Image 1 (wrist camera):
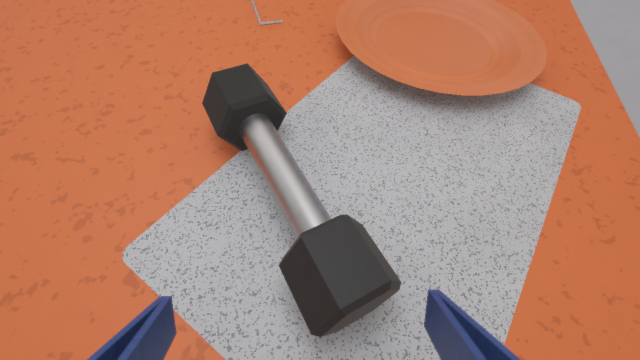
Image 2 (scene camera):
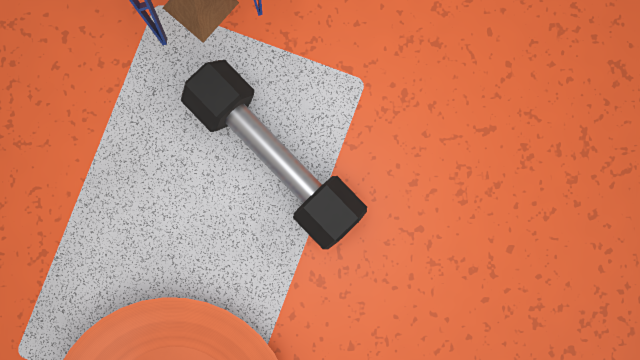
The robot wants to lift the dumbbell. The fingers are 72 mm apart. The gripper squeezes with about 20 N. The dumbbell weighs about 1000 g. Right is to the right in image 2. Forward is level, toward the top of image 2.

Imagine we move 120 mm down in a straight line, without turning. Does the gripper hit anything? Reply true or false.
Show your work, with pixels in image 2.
Path of the gripper's tip: (212, 27) to (236, 68)
Height above the table: 93 mm to -27 mm
After 88 mm, a finger hits the table at (269, 45).
Answer: true
